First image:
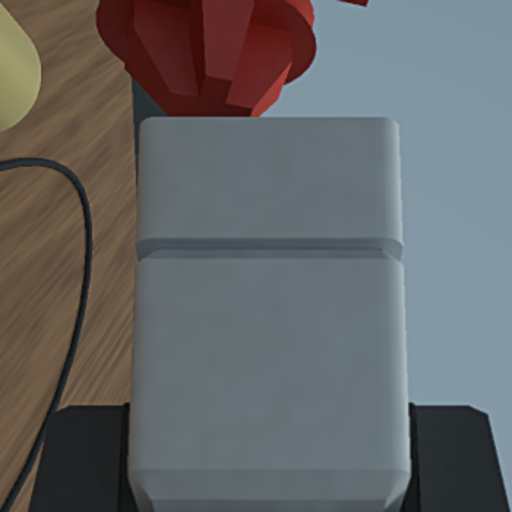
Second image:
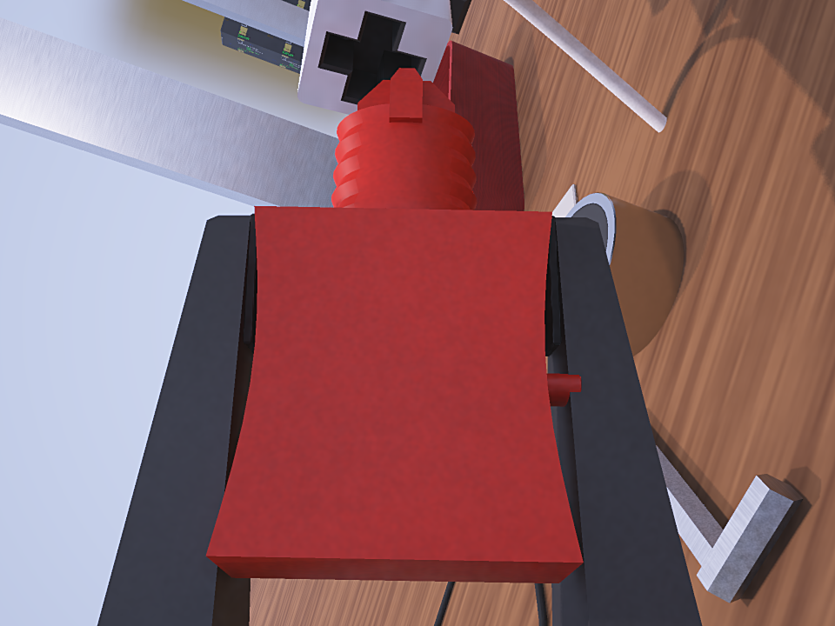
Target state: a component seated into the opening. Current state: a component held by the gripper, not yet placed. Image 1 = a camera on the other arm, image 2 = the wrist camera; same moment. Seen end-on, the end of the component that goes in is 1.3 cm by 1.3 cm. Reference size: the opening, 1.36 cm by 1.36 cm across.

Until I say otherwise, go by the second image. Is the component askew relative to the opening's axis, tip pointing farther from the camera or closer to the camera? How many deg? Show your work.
Tip at (406, 86)
50 mm back along its center line: (398, 426)
If it were straight, that would be at (412, 375)
The difference has a component of 61.6 px farther from the camera
At about 5.53 px/mm, that's 61.6 / 5.53 = 11.1 mm
Its tail end leans asin(11.1 / 50) = 13° that way, so its tip points closer to the camera
Answer: 13 deg closer
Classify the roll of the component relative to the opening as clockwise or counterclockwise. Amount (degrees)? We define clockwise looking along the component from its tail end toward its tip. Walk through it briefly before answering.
Across its tip, its midline runs from (383, 85) to (430, 86)
Matched to the opening, that would run from (384, 80) to (429, 91)
So it's rolled about 16° counterclockwise
Answer: 16 deg counterclockwise
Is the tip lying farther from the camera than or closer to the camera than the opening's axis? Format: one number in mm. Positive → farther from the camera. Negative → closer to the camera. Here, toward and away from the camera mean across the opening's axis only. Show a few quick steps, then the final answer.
The second image: tip at (406, 86), opening at (372, 63)
The first image: tip at (209, 110), opening at (269, 188)
Let g be the gap along the axis, d the offset away from the second image's camera, and s the offset to the right in the second image
s ≈ 5.0 mm
In the second image it looks 2.8 mm out along the axis: 0.51 g + 0.86 d - 0.04 s = 2.8
In the first image it looks 5.9 mm out along the axis: 0.85 g - 0.51 d + 0.14 s = 5.9
Solving: g = 6.1 mm, d = -0.1 mm
Answer: -0.1
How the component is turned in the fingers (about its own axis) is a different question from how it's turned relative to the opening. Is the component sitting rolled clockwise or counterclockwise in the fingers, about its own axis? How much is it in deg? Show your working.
Across its tip, its midline runs from (383, 85) to (430, 86)
Square in the fingers, that would run from (383, 85) to (430, 86)
So it's rolled about 0°
Answer: 0 deg
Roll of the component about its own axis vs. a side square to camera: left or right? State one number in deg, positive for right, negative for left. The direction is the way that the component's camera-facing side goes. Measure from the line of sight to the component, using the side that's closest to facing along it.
-1
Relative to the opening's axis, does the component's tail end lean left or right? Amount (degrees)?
1 deg left
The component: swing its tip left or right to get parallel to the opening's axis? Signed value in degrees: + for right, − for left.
-1
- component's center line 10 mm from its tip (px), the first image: (207, 25)
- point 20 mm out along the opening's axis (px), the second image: (369, 147)
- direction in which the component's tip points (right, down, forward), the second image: [0.01, -0.88, 0.47]
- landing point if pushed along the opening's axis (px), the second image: (406, 62)
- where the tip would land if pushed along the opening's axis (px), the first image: (208, 178)
